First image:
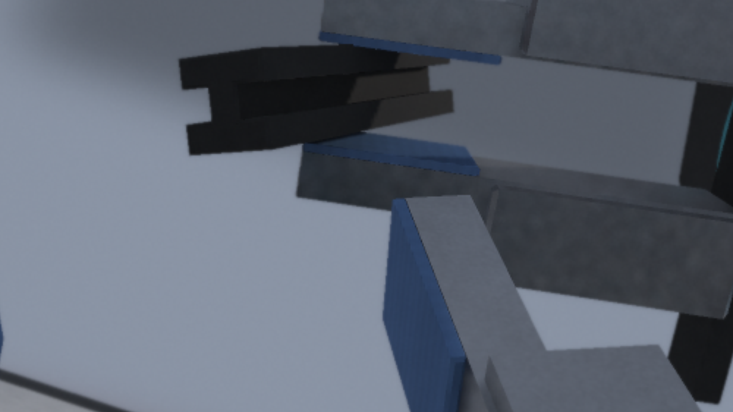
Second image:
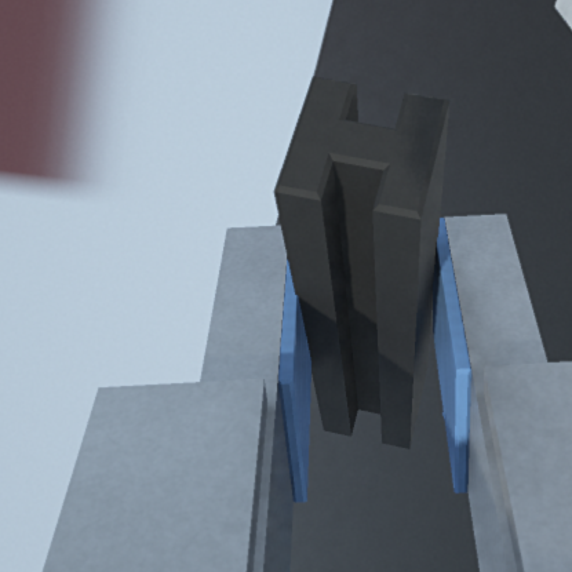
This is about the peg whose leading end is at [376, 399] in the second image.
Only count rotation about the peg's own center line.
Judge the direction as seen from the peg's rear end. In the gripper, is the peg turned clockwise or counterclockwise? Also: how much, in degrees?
16° clockwise
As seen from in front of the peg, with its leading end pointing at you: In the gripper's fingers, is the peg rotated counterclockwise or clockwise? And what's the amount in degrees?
16° counterclockwise
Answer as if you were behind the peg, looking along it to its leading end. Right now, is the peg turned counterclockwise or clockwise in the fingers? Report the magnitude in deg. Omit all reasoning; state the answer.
16° clockwise
